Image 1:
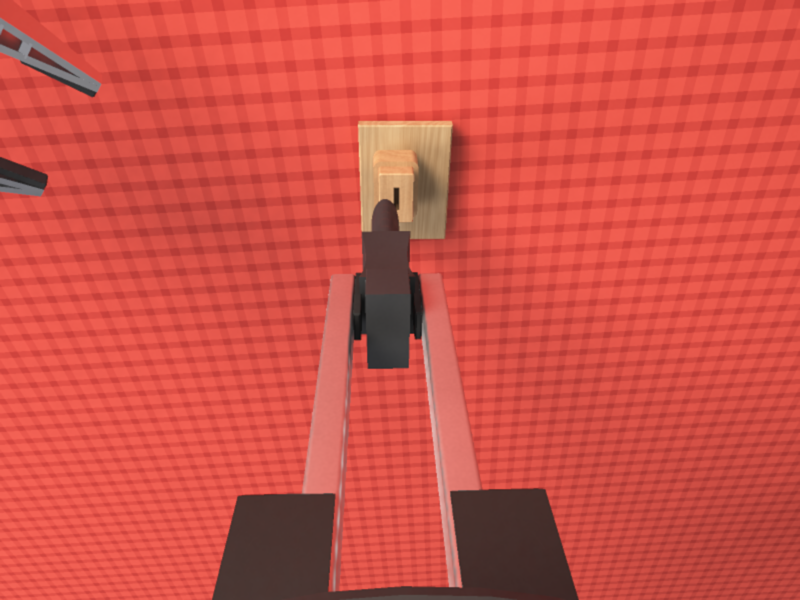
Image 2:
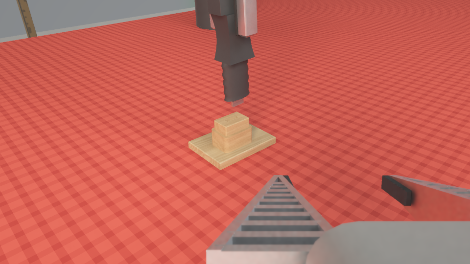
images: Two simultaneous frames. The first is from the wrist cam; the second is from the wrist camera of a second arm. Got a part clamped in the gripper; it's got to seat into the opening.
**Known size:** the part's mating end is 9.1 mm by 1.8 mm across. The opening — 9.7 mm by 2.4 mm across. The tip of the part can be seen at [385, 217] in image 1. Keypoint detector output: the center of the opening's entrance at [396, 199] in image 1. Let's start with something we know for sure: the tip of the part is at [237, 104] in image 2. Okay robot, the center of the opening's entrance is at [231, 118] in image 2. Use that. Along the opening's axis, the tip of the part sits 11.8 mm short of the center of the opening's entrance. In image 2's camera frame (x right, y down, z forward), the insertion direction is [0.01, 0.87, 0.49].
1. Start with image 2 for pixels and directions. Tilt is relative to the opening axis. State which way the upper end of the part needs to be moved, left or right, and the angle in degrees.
Right, 2 degrees

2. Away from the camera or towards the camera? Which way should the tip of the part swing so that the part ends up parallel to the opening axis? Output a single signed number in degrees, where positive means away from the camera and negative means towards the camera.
-2

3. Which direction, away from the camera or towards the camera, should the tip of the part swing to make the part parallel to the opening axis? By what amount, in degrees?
Towards, 2°

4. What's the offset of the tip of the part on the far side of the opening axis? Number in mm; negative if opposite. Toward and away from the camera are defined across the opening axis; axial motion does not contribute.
-2.4

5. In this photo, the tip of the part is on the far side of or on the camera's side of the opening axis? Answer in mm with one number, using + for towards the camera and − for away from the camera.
+2.4

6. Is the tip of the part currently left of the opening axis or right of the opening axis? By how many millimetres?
Right, 4.2 mm

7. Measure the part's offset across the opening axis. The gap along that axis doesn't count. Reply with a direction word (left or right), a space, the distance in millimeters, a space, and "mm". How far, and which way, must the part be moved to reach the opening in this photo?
left 4.2 mm
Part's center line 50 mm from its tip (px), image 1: [386, 288]
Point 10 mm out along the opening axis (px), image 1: [397, 210]
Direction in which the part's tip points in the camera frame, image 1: [-0.03, -0.55, 0.84]
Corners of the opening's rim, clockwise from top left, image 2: [224, 120], [235, 116], [238, 117], [227, 121]
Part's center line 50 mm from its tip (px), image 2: [232, 27]
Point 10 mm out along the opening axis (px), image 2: [231, 105]
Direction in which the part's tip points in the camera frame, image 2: [0.06, 0.85, 0.52]
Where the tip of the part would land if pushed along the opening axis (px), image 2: [237, 120]
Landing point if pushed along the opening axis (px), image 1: [384, 203]
